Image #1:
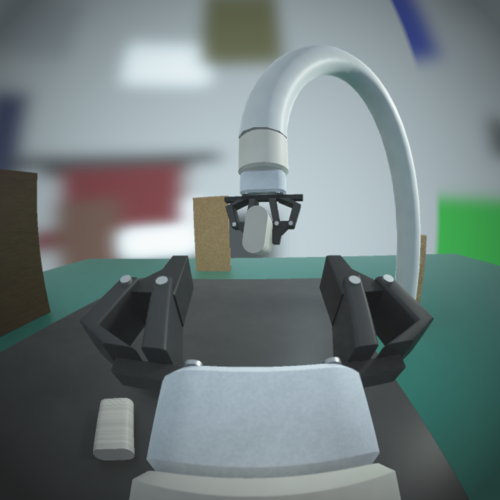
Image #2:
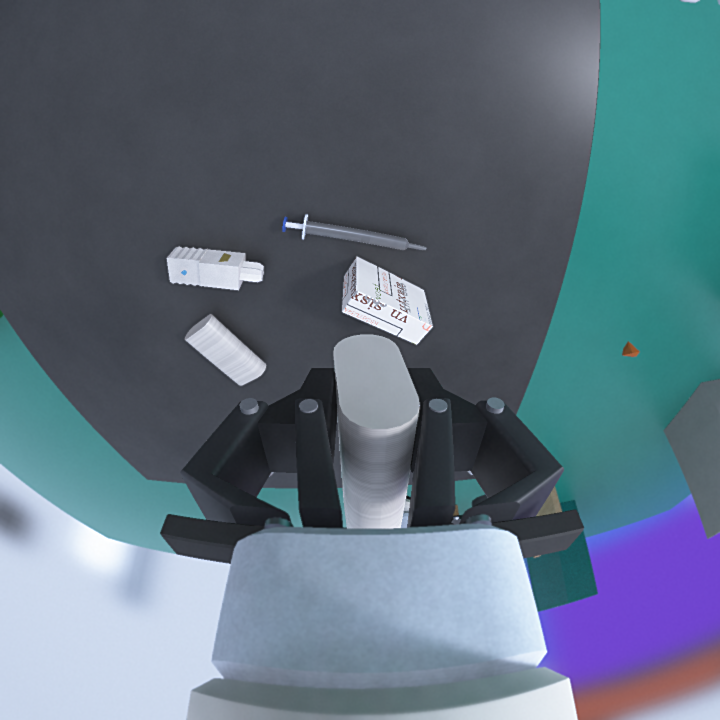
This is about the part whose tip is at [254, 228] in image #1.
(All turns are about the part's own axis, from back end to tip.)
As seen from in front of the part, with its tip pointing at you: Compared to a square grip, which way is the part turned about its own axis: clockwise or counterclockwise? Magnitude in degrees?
clockwise, 7°
